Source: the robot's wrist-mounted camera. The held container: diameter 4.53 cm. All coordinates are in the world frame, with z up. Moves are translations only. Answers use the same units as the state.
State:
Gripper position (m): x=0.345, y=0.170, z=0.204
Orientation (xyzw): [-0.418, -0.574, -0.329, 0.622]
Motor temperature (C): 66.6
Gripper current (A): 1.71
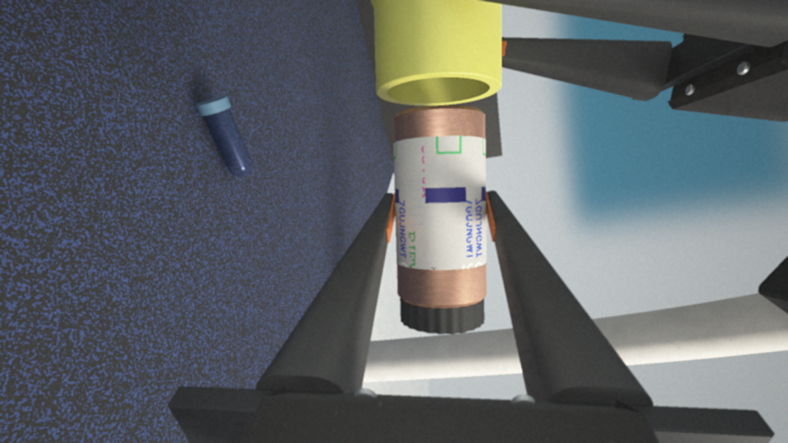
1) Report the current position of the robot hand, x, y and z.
x=0.345, y=0.170, z=0.204
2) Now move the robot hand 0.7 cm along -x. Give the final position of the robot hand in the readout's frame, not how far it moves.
x=0.338, y=0.170, z=0.204
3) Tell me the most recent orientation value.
[-0.418, -0.574, -0.329, 0.622]
